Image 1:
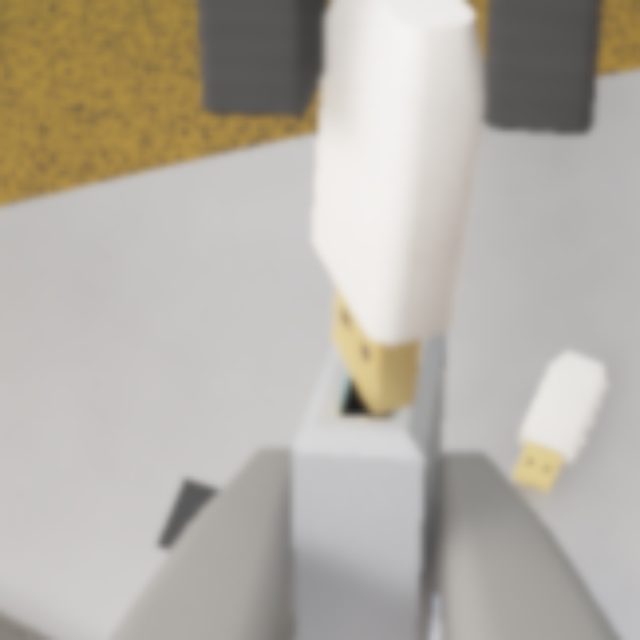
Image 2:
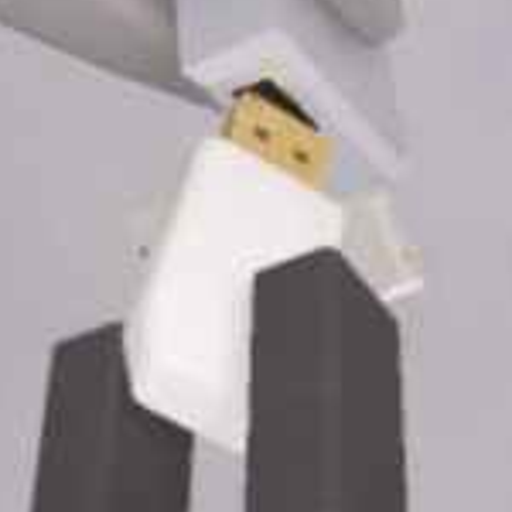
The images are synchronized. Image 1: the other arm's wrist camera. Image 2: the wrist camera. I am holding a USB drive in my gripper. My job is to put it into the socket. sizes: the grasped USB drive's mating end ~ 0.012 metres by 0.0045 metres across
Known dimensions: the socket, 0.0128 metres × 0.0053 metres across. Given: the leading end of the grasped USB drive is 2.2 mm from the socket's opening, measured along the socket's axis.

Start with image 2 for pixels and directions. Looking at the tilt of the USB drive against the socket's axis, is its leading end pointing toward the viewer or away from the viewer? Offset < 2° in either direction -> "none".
away

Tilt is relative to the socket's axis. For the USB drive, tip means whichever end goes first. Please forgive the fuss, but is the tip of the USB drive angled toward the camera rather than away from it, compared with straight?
No

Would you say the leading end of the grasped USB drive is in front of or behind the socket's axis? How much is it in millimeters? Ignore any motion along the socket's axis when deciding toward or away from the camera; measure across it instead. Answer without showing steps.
behind, 0.1 mm

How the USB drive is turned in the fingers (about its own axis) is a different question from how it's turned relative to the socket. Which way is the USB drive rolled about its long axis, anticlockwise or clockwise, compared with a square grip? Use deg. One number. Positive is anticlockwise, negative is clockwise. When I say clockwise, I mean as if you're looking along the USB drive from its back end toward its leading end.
29

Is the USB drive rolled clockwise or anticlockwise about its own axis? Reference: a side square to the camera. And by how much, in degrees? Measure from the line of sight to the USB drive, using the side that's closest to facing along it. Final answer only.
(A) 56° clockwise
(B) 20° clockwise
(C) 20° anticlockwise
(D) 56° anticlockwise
B

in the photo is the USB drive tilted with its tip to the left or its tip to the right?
right

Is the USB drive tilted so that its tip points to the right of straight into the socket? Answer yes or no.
yes

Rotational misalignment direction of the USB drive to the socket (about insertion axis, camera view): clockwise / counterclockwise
counterclockwise
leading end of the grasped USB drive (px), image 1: (371, 372)
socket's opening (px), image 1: (371, 392)
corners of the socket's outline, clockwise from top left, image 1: (354, 366), (402, 369), (390, 420), (337, 416)
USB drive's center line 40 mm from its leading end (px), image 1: (407, 26)
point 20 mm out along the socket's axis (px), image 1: (373, 205)
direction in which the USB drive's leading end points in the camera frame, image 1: [-0.05, 0.70, 0.71]
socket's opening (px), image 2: (277, 111)
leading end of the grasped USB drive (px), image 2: (279, 126)
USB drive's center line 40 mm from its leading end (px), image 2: (210, 382)
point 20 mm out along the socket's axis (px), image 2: (294, 254)
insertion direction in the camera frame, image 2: [-0.09, -0.80, 0.60]
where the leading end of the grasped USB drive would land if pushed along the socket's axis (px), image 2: (277, 111)
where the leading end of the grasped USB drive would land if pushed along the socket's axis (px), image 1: (371, 391)
